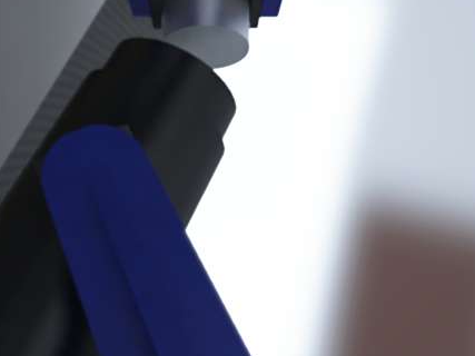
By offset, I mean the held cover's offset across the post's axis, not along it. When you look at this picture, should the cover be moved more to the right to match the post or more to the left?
right
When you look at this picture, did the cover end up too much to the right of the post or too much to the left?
left
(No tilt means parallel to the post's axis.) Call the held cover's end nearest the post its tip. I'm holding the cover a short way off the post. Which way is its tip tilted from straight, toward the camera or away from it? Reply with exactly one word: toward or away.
away
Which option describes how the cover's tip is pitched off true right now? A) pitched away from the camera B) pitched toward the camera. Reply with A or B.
A
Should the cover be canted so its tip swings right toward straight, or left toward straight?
Left
